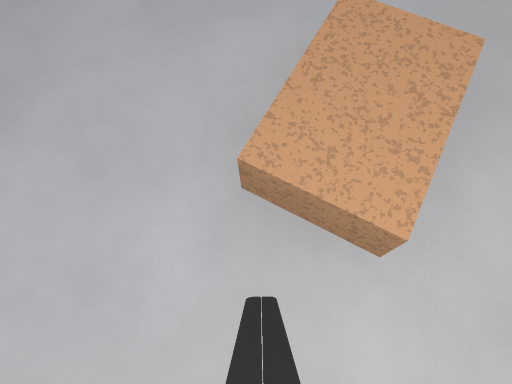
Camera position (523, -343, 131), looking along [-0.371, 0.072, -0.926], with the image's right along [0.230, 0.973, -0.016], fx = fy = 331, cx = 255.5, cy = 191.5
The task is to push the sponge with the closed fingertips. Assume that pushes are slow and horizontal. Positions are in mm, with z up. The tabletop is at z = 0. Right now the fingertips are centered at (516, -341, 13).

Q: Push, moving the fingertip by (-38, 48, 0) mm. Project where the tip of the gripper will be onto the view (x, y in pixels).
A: (357, 175)

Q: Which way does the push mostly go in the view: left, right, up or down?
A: up

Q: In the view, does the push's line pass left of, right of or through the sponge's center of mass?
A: Right of it

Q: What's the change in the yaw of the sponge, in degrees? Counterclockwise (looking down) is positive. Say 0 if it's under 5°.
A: 9
